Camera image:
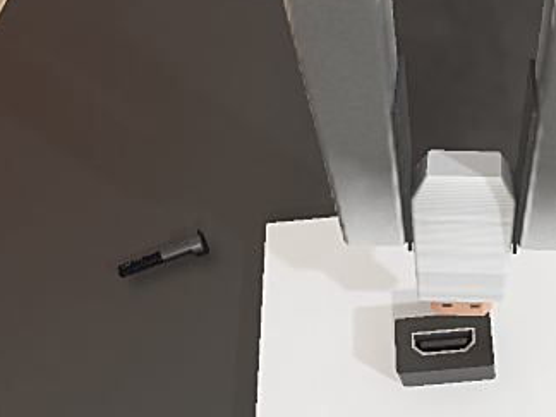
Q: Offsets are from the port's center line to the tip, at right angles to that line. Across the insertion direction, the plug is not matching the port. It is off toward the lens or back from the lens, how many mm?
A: Back from the lens, 2.8 mm.
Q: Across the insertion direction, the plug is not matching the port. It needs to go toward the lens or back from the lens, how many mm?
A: Toward the lens, 2.8 mm.
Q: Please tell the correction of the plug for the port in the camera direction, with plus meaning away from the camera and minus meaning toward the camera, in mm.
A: -2.8 mm
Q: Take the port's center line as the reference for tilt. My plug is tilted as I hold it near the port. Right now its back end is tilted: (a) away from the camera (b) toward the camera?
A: a
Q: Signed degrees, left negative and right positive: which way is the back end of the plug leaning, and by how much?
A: +6°
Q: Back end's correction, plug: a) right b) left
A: b
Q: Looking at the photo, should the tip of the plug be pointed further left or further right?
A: It should be pointed further right.
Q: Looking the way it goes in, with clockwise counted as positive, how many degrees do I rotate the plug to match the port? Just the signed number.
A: -5
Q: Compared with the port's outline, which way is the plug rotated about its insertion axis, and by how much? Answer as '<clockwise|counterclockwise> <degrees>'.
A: clockwise 5
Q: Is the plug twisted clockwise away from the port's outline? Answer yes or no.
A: Yes
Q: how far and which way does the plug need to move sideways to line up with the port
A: 5.7 mm left
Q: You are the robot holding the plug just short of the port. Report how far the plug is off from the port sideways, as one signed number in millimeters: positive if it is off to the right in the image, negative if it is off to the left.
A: +5.7 mm
